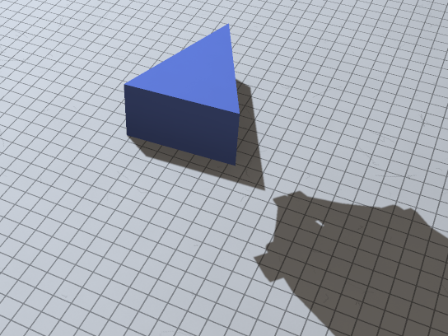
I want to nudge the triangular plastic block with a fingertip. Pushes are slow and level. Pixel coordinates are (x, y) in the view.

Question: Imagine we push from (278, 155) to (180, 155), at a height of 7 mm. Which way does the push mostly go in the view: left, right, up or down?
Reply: left

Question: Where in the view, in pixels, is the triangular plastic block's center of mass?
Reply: (197, 97)

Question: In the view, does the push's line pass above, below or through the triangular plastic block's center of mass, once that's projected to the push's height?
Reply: Below it

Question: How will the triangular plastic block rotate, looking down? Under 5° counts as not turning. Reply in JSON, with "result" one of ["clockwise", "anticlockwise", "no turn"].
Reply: {"result": "clockwise"}
